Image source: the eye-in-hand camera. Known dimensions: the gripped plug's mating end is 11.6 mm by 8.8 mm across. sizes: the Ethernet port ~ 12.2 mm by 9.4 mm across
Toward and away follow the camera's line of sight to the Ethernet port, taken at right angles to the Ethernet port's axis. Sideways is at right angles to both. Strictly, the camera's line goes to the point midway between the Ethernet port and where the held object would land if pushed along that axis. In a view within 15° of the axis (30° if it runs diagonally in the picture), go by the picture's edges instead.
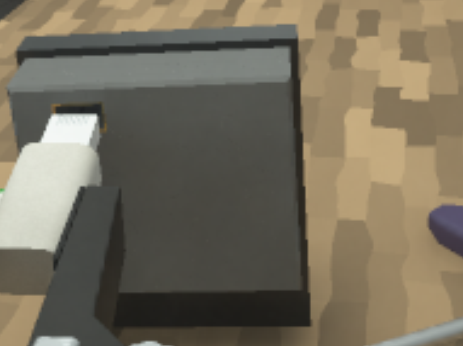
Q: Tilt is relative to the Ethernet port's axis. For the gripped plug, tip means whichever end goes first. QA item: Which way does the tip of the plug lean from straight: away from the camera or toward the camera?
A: The tip leans 7° toward the camera.

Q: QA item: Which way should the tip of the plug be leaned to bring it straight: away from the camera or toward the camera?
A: The tip should be leaned 7° away from the camera.

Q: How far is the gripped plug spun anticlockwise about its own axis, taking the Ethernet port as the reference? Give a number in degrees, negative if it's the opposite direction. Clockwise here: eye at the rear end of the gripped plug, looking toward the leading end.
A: -3

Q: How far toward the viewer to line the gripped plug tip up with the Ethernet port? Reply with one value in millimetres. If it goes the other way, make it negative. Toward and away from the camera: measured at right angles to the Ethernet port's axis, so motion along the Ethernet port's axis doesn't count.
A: 0
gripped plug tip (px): (76,125)
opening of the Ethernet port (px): (79,117)
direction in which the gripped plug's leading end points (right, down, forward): [0.08, -0.45, 0.89]
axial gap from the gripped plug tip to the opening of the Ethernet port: 3 mm
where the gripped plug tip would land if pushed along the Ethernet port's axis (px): (79,118)
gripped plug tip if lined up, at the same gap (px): (76,124)
